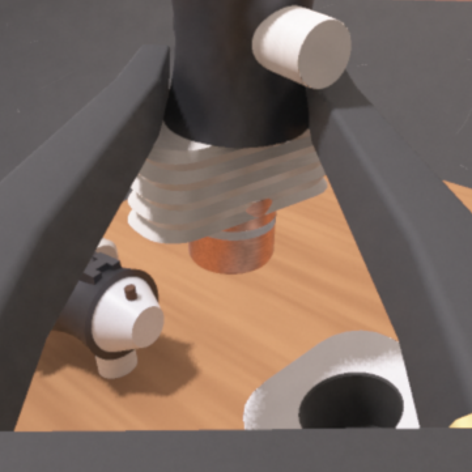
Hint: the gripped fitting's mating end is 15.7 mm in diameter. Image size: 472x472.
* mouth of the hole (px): (351, 408)
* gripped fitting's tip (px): (231, 252)
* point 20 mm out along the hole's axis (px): (337, 302)
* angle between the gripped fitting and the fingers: 90.0°
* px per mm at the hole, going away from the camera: 4.5
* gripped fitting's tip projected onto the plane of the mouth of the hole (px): (243, 325)
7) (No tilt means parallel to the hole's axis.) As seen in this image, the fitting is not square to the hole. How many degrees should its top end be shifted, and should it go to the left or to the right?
10.5 degrees, to the left
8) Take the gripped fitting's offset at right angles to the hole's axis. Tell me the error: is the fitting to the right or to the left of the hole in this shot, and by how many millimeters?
To the left, 16 millimeters
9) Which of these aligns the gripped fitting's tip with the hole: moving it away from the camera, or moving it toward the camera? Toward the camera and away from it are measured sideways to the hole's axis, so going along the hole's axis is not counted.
toward
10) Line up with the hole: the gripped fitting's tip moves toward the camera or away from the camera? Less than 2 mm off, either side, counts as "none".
toward
